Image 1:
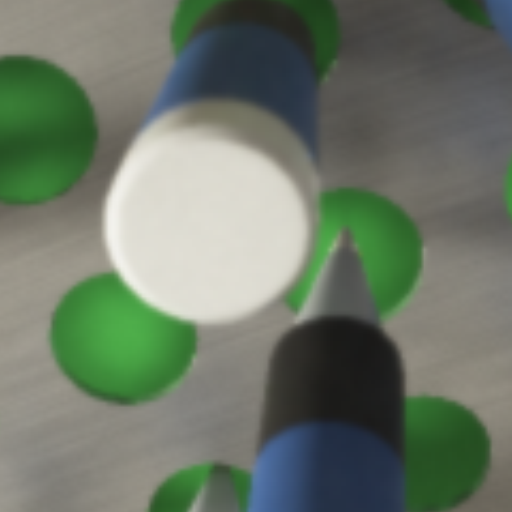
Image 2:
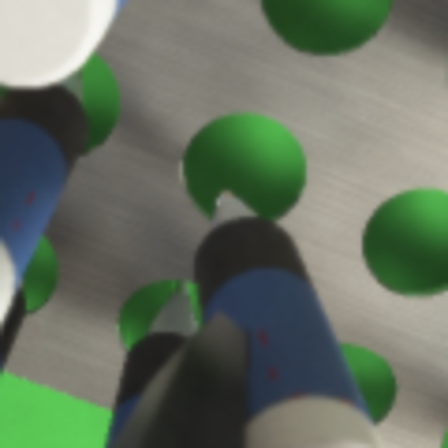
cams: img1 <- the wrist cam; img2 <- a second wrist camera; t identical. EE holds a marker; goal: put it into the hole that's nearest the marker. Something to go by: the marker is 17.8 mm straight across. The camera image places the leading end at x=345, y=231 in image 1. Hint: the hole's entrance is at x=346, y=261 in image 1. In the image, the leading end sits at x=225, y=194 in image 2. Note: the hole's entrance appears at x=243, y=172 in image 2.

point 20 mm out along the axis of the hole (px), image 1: x=350, y=313
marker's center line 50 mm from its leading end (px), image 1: x=332, y=430
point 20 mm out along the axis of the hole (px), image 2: x=240, y=213
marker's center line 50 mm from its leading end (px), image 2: x=256, y=297
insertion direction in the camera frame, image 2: [-0.02, -0.51, 0.86]
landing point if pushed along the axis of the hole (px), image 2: x=226, y=192
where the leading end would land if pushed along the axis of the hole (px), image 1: x=345, y=229
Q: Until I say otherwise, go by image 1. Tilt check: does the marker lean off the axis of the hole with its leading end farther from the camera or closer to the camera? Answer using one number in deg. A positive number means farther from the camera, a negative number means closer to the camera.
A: -8
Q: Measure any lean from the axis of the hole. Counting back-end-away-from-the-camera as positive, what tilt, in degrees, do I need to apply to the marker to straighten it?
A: -8 degrees
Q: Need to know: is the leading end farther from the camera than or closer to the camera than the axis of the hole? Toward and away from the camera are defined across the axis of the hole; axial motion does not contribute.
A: closer
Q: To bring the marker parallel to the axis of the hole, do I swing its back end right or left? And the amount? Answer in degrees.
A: right, 4 degrees
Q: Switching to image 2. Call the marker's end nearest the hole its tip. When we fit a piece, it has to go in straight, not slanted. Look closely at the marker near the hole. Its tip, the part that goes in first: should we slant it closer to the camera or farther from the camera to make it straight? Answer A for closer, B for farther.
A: A
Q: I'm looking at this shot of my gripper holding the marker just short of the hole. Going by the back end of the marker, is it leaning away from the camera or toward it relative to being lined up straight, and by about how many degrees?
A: Toward the camera, 5°
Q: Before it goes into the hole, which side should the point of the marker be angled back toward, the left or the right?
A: It should be angled back toward the right.
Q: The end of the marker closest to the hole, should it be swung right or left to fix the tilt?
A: It should be swung right.
